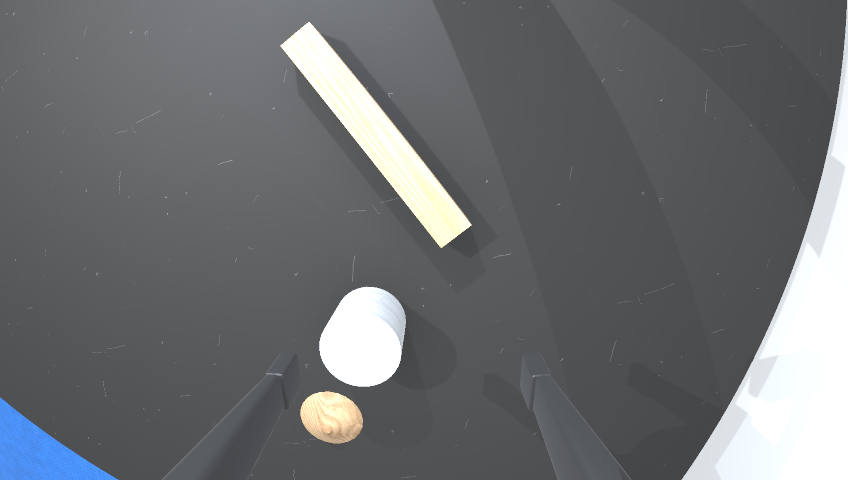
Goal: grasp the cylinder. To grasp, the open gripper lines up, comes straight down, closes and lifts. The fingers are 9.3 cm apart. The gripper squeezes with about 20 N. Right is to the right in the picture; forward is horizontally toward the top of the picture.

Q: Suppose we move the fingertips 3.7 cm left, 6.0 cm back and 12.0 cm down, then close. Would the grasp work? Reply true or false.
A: false

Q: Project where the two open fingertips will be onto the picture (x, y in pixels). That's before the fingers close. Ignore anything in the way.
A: (305, 363) and (431, 365)

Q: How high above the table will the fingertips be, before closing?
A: 1.8 cm
